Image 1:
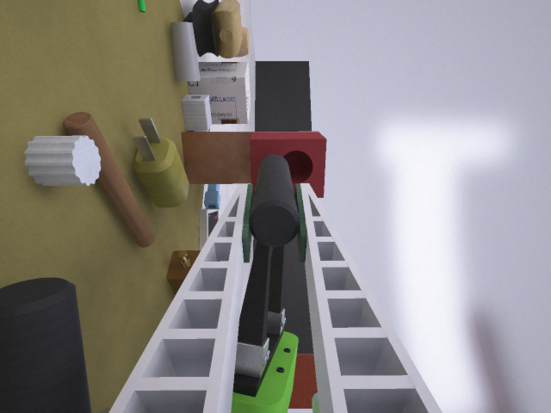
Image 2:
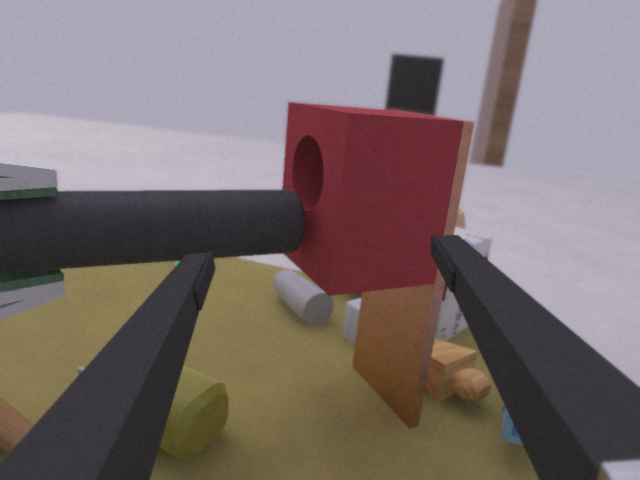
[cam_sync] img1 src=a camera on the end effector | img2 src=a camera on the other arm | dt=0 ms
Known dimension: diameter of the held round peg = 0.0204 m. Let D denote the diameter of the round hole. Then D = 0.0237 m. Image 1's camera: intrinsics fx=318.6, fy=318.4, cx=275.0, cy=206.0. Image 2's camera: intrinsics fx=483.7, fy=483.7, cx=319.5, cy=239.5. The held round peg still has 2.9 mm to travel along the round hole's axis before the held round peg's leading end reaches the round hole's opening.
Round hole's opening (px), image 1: (296, 167)
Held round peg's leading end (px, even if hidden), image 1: (274, 168)
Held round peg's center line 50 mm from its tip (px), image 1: (274, 189)
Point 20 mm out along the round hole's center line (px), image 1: (298, 174)
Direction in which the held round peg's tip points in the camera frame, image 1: [-0.01, -0.34, 0.94]
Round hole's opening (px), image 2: (306, 173)
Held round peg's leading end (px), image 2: (294, 221)
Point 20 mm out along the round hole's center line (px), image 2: (245, 172)
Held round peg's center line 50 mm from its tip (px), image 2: (128, 227)
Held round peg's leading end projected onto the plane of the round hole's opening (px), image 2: (302, 220)
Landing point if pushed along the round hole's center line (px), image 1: (274, 167)

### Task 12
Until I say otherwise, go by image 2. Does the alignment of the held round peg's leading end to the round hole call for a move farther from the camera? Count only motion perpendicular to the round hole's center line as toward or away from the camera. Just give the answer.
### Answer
No

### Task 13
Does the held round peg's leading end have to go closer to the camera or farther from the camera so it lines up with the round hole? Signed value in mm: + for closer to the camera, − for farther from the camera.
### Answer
3.8

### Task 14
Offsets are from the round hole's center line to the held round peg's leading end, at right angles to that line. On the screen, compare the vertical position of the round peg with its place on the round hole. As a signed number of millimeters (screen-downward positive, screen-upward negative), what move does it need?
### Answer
-15.1 mm

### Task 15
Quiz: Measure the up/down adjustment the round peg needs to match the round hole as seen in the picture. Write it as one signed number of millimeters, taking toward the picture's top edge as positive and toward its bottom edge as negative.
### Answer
+15.1 mm

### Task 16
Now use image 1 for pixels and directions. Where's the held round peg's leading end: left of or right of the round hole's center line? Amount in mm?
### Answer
Left, 15.5 mm

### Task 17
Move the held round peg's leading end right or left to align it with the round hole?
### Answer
Right
